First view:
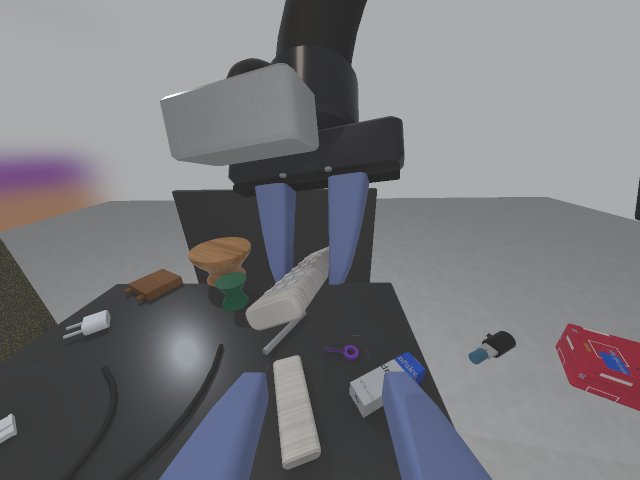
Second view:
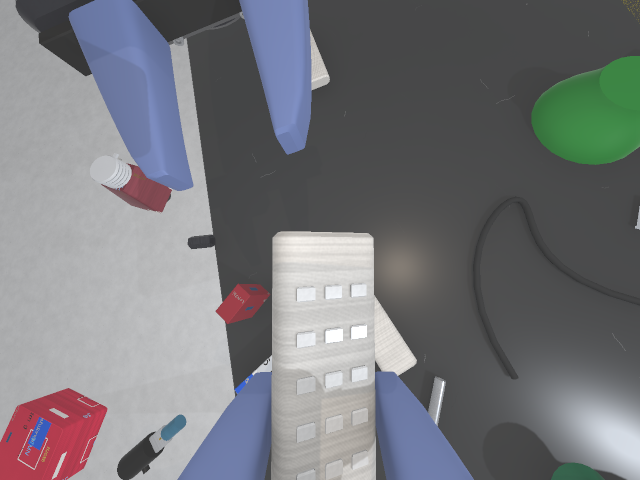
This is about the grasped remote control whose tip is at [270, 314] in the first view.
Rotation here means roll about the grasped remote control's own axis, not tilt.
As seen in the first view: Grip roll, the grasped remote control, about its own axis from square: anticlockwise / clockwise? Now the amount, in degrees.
20 deg anticlockwise
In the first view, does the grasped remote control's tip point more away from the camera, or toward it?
toward
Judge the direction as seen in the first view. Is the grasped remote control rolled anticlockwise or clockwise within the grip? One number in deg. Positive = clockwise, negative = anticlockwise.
-20
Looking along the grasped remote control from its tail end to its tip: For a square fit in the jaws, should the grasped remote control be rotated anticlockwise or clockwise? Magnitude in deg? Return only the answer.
20 deg anticlockwise
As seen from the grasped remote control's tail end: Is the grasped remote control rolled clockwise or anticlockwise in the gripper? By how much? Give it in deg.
20 deg clockwise
